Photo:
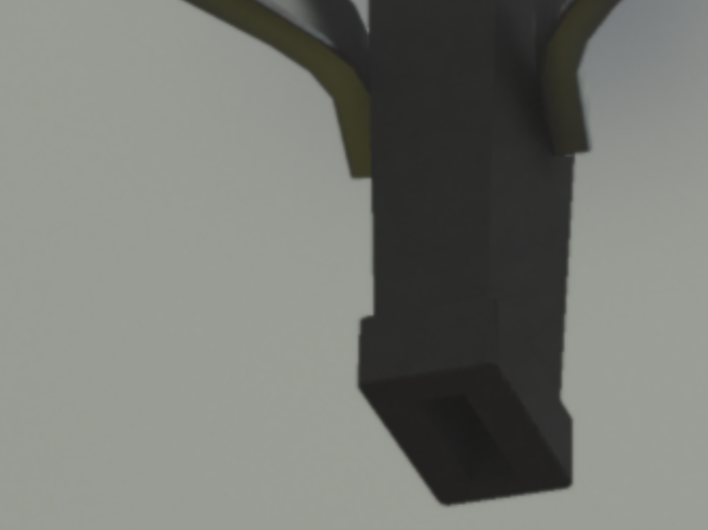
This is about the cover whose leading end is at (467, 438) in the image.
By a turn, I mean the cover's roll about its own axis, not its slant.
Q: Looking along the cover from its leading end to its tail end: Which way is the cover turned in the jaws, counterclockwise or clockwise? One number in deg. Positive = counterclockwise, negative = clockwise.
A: 11
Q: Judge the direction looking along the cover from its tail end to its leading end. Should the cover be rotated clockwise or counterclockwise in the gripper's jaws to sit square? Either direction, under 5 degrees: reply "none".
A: Counterclockwise
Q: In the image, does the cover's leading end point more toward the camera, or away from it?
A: Toward
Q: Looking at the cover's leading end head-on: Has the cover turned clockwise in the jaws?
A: No
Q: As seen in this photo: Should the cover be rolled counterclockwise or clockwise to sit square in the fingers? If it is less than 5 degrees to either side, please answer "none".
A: Clockwise
